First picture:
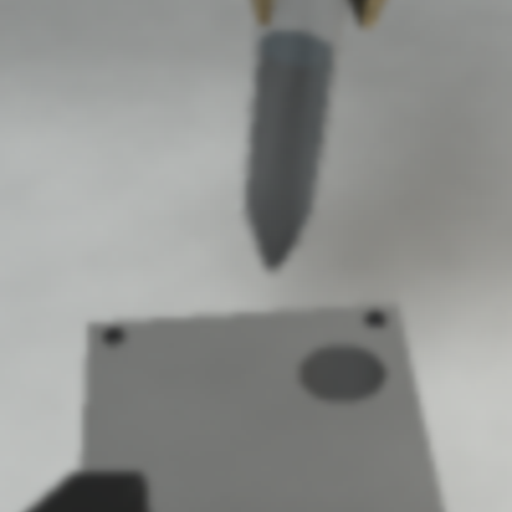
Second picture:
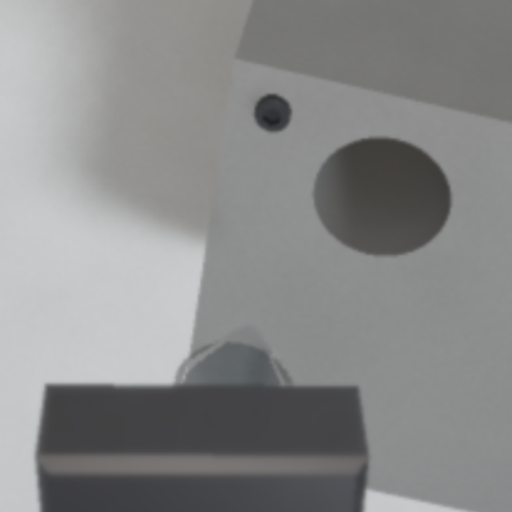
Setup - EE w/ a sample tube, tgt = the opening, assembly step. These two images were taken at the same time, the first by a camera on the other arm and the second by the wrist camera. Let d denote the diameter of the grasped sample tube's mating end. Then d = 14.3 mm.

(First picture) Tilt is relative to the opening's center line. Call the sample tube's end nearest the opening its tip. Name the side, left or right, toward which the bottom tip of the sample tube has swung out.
left

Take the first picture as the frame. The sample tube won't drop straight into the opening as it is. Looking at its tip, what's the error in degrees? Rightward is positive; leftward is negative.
-8°

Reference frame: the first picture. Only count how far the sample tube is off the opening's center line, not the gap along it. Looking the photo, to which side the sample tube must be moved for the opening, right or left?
Right

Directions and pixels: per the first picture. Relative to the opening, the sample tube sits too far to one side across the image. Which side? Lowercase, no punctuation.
left

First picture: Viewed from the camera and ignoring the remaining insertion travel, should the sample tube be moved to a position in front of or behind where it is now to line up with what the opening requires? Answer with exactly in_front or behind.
in_front
